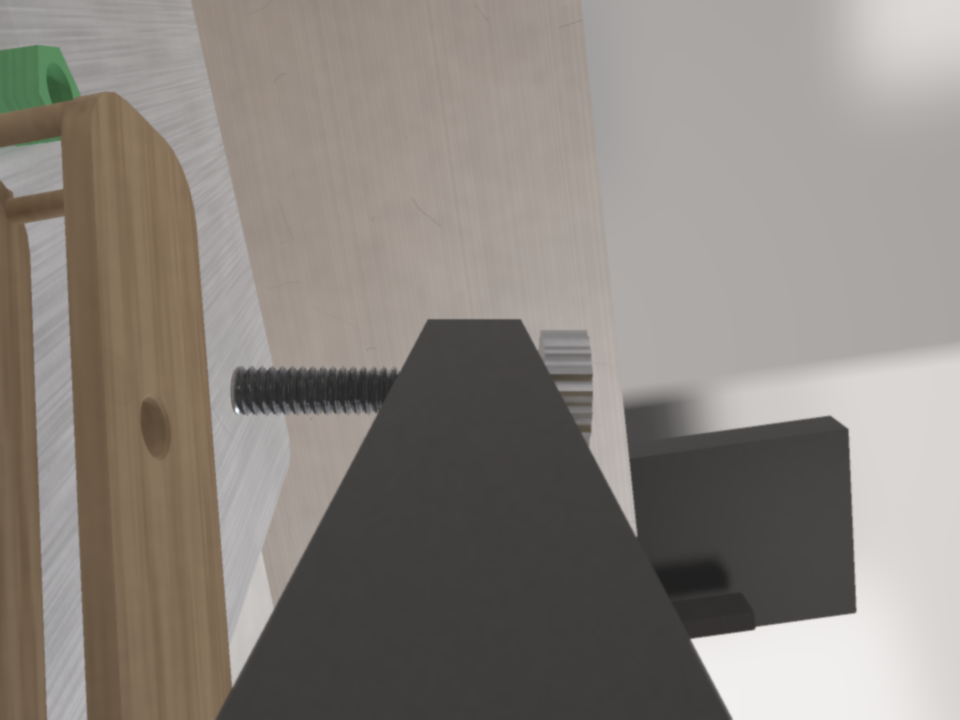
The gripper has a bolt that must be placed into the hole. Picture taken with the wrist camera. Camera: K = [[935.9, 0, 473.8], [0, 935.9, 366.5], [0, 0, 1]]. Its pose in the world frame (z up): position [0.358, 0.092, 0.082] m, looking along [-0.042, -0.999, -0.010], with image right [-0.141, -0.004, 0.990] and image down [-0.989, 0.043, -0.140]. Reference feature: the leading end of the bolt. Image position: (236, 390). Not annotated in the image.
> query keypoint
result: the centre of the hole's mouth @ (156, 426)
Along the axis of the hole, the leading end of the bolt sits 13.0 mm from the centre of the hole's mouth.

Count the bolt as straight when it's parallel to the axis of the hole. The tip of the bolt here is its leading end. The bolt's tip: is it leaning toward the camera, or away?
toward

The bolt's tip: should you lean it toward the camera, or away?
away

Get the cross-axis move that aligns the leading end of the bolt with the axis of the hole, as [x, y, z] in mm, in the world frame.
[-3.5, 1.7, -0.1]

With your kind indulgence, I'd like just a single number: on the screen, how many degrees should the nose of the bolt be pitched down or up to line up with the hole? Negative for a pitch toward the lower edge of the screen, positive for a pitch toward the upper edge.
-9°

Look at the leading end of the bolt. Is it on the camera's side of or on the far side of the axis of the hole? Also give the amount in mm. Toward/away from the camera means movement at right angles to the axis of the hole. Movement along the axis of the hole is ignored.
far side, 1.6 mm

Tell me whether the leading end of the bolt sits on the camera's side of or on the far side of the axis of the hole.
far side

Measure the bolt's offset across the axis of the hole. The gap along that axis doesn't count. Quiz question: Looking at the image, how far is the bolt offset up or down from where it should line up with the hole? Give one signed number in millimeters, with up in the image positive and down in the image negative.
+3.5 mm

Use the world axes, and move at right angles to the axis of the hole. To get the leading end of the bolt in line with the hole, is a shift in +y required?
yes

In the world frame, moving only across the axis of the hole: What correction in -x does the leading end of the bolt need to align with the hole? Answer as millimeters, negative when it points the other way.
3.5

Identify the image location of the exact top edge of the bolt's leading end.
(236, 366)

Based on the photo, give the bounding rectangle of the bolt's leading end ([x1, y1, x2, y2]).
[230, 366, 242, 415]

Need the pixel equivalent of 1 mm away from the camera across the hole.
2.7

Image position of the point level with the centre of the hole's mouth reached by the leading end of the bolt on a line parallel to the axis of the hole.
(156, 403)
